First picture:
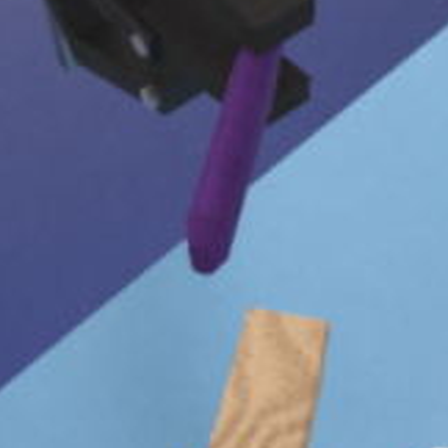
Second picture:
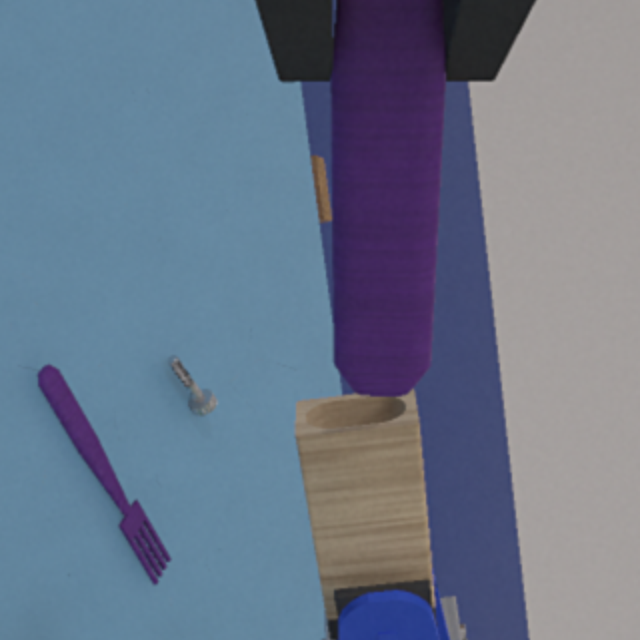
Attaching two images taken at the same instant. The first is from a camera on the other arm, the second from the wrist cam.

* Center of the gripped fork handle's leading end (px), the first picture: x=201, y=260
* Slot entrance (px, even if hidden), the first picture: x=286, y=351
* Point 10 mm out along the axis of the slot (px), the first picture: x=298, y=302
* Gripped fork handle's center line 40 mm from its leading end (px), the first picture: x=255, y=78
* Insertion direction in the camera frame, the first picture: [-0.20, 0.79, -0.57]
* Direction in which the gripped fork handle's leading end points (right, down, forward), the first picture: [-0.20, 0.86, -0.47]
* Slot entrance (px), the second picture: x=355, y=411
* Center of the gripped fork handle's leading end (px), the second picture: x=381, y=390
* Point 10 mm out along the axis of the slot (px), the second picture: x=348, y=352
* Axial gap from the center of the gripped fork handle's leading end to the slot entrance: 11.1 mm
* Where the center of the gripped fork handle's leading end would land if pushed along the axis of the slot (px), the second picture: x=389, y=460
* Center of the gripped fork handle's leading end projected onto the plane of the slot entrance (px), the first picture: x=183, y=315
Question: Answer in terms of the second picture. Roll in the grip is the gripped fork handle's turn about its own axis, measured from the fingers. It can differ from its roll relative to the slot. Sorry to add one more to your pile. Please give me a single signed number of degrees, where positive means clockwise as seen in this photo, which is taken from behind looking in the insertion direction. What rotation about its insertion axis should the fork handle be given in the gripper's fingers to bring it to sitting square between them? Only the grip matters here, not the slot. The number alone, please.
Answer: -3
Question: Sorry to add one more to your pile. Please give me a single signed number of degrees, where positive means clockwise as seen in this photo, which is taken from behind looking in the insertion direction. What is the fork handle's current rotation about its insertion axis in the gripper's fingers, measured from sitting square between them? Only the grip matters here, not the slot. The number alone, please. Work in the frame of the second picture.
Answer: 3
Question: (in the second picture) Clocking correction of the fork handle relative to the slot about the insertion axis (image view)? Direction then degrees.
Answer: CCW 3 deg
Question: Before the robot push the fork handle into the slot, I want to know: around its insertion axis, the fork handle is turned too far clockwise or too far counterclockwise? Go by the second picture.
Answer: Too far clockwise
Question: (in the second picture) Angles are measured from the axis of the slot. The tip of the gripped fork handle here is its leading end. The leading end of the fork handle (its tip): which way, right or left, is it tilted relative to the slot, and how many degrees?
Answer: Left, 7°
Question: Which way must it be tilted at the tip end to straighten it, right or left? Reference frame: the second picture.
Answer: right
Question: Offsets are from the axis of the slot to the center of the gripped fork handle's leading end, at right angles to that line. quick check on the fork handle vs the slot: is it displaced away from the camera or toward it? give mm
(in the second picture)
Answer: toward the camera, 16.1 mm
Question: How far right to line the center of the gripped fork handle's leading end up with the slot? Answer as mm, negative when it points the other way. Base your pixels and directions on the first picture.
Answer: 16.5
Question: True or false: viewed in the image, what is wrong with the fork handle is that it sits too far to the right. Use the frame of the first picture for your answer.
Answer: False
